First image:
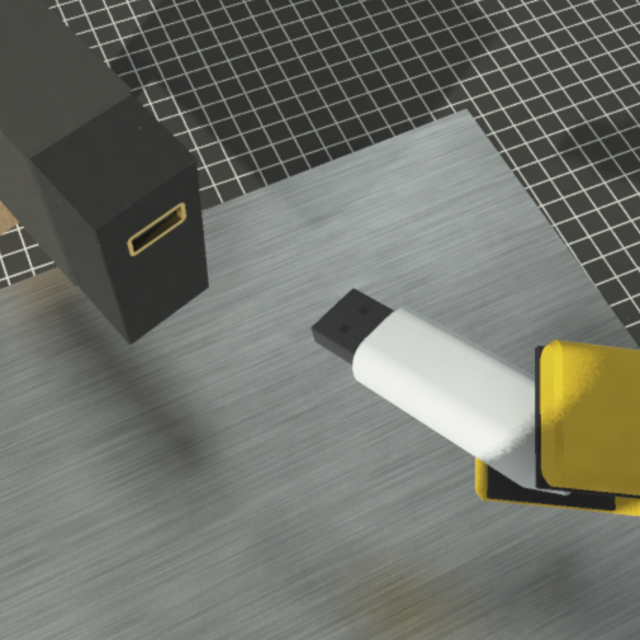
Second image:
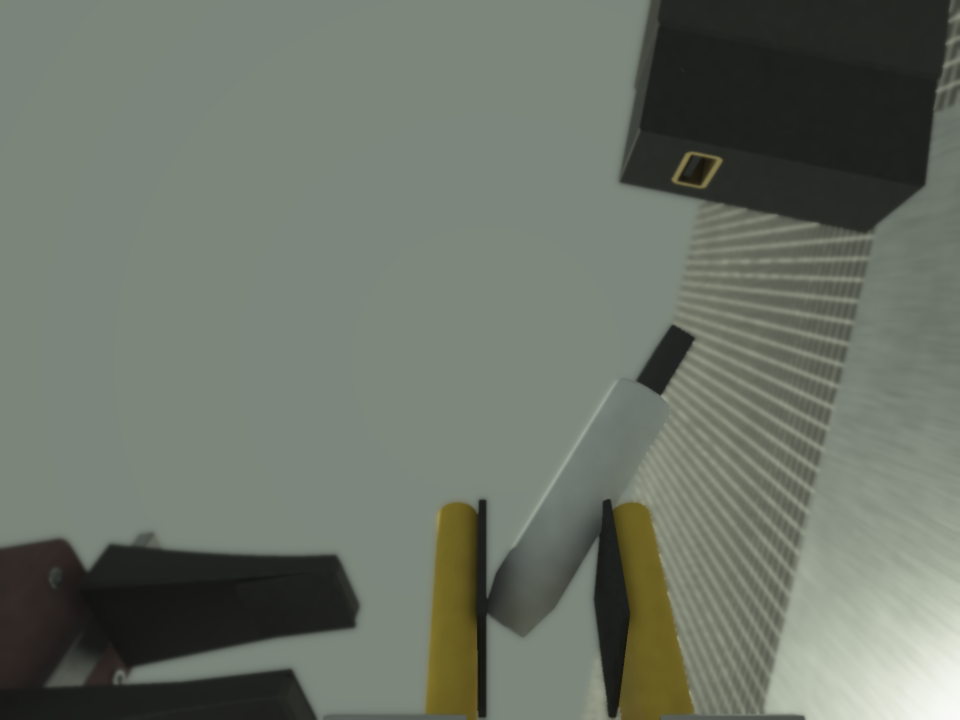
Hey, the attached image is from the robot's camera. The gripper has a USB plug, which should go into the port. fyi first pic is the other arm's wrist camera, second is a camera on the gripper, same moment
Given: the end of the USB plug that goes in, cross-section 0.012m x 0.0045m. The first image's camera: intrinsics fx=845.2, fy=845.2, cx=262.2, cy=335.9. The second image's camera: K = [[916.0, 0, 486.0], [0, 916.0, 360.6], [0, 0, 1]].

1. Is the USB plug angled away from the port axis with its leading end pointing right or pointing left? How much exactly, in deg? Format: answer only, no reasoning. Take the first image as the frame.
11° left

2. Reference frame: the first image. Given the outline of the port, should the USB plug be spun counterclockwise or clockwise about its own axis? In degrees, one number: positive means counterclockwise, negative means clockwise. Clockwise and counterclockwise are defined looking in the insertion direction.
-1

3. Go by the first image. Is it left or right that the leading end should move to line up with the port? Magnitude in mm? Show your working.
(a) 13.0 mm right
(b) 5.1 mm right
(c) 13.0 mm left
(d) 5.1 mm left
Leading end at (333, 314), port at (157, 229)
Gap along the axis ≈ 37.0 mm
Pushed straight in, it lands at (209, 190)
Its miss has a component of 64.5 px right
Scale that way ≈ 4.97 px/mm
Offset = 64.5 / 4.97 = 13.0 mm
=> c

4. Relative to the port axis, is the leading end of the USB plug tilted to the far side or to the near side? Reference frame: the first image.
Far side
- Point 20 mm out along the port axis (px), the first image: (221, 296)
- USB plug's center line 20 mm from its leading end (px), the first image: (416, 363)
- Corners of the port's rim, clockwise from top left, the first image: (130, 240), (180, 205), (182, 219), (134, 253)
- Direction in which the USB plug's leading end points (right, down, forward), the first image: [-0.67, -0.44, 0.59]
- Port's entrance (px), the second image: (696, 170)
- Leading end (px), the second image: (675, 341)
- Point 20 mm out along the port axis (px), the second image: (679, 270)
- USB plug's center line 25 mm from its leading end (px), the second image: (598, 467)
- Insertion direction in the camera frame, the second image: [0.21, -0.96, 0.21]
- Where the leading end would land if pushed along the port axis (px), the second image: (710, 137)
